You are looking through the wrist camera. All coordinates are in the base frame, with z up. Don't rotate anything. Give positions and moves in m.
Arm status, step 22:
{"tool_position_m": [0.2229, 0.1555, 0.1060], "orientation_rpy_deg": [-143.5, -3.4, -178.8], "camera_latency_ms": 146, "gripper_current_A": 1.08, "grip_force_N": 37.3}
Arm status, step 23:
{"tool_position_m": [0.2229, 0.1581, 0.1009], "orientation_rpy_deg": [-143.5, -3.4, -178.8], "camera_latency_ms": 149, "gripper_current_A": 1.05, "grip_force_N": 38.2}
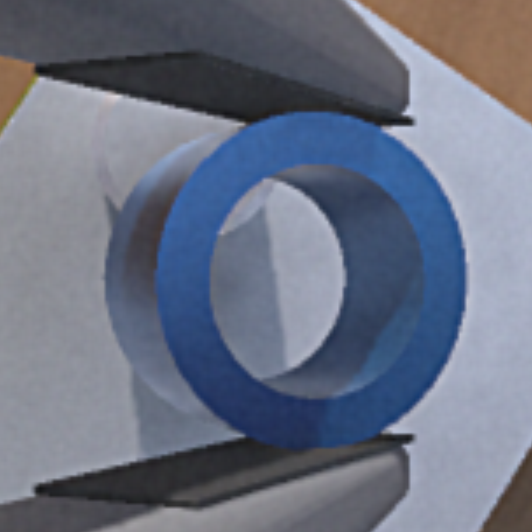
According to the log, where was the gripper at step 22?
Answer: [0.2229, 0.1555, 0.1060]

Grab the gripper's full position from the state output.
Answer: [0.2229, 0.1581, 0.1009]
